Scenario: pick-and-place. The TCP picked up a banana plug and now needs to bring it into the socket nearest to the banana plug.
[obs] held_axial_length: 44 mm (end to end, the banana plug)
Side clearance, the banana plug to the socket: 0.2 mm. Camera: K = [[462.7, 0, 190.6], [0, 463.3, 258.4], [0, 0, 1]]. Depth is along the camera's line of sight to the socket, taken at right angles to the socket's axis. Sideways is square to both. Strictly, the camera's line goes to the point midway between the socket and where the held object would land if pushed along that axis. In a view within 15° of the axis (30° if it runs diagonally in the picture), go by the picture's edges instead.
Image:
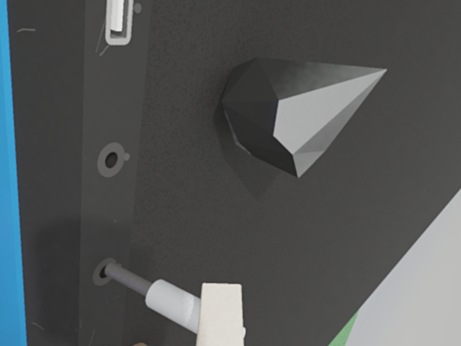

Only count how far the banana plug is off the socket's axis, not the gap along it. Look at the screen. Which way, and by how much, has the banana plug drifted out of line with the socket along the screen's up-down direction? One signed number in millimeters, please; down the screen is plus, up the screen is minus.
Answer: -1.4 mm
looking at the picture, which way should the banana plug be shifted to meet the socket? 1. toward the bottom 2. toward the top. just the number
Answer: 1
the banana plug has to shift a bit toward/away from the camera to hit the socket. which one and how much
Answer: away, 2.7 mm
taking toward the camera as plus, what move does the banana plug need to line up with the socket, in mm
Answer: -2.7 mm
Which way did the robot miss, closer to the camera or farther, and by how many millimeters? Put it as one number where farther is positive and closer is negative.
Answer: -2.7 mm
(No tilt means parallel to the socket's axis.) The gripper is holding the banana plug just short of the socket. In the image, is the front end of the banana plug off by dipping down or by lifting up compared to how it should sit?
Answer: down
